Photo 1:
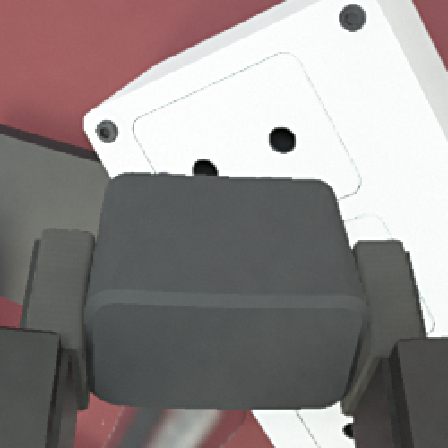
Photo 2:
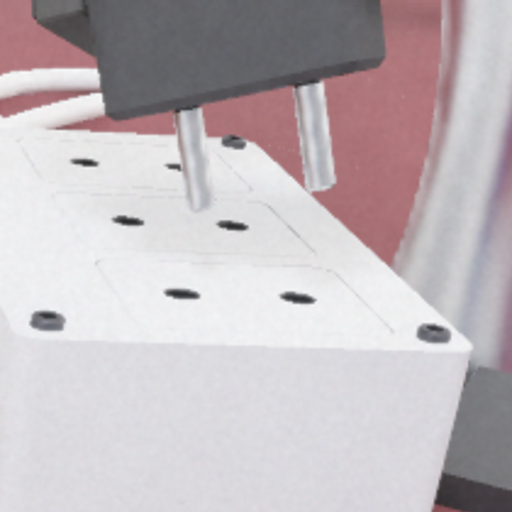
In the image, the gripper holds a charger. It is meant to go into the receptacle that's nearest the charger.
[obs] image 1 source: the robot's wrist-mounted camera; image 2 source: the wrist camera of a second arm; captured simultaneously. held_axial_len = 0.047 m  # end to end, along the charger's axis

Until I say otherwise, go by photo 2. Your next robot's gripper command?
Swing the charger's tail end 18 deg to the right and 12 deg toward the viewer, pivoting on its tip. Turn it 35 deg anticlockwise, as seen from its tail end. Move the charger 0.7 mm to the left and 1.3 mm away from the viewer. Then slide it straight in.
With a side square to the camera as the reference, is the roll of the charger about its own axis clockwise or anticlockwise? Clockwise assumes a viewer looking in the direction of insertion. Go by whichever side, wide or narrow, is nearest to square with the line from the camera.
Clockwise
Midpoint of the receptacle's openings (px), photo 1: (242, 156)
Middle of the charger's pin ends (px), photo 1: (215, 181)
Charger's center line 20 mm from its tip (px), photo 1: (218, 246)
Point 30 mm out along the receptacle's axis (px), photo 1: (193, 222)
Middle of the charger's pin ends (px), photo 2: (260, 200)
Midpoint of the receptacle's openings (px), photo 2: (240, 296)
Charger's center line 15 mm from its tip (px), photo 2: (246, 96)
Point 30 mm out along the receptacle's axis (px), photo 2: (273, 97)
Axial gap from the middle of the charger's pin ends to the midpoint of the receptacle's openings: 15.3 mm
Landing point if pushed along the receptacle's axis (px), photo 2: (243, 299)
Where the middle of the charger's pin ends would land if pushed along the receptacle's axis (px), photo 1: (238, 151)
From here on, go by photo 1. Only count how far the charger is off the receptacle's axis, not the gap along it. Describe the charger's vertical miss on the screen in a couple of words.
Too far up
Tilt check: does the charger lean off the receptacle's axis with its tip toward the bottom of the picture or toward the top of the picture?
Up
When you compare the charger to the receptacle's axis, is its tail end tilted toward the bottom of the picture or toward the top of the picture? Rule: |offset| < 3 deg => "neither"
Down
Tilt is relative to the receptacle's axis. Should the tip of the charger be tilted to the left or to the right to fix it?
The tip should be tilted to the right.
